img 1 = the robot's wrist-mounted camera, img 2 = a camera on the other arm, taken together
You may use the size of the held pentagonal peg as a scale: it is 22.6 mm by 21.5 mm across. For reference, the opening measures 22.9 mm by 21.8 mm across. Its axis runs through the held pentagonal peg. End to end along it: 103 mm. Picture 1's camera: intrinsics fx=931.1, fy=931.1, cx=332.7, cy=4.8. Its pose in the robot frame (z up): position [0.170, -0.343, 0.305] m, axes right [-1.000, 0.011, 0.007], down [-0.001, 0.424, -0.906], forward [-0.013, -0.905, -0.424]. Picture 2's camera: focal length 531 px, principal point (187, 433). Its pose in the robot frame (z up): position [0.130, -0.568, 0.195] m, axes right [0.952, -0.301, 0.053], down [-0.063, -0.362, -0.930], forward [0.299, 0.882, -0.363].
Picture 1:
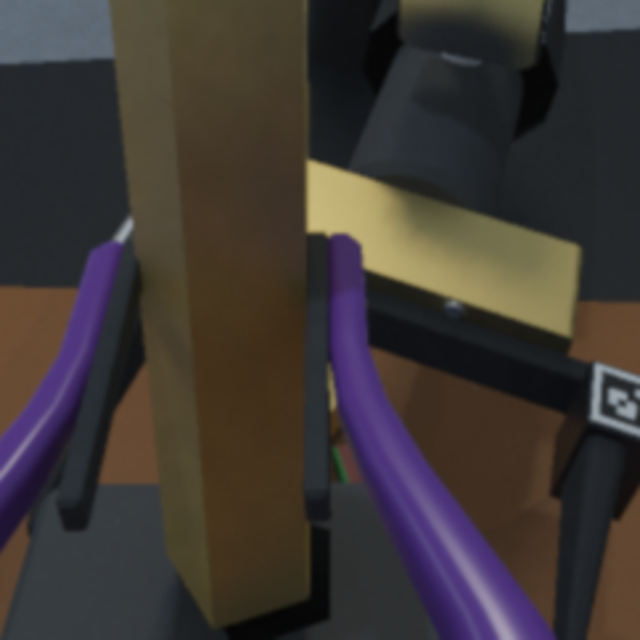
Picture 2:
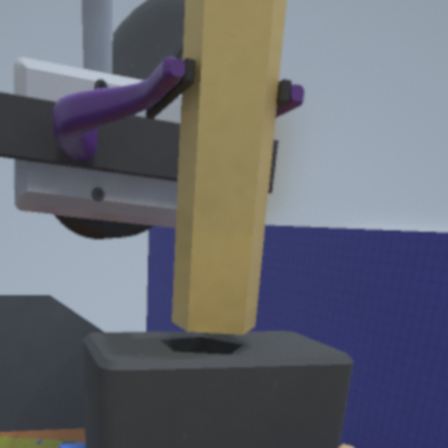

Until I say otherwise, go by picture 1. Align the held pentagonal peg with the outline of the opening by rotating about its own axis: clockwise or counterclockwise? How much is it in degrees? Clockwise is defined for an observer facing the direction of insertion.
0°
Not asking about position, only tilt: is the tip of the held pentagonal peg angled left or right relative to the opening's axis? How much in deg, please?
0°
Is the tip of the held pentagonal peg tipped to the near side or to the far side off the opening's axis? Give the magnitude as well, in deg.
0°
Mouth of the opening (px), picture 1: (267, 572)
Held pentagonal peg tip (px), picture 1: (245, 552)
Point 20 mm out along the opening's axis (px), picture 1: (263, 483)
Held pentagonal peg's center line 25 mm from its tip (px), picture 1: (239, 434)
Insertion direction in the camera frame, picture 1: [-0.01, 0.91, 0.42]
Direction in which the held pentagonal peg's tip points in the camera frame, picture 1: [-0.01, 0.91, 0.42]
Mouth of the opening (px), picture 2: (201, 345)
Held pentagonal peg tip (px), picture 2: (214, 326)
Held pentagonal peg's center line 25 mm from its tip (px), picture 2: (221, 225)
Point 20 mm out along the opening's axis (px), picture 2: (206, 266)
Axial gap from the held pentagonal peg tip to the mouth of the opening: 5 mm
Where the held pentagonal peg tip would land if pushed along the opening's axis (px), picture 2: (212, 345)
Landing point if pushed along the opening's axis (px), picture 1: (246, 573)
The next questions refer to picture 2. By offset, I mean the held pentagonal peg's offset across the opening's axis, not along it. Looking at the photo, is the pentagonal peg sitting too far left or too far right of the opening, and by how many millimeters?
Too far right, 3 mm
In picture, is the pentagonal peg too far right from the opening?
Yes
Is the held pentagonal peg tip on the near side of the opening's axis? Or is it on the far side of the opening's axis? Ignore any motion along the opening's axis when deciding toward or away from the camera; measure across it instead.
Far side
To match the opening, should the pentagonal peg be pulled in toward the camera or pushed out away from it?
Pulled in
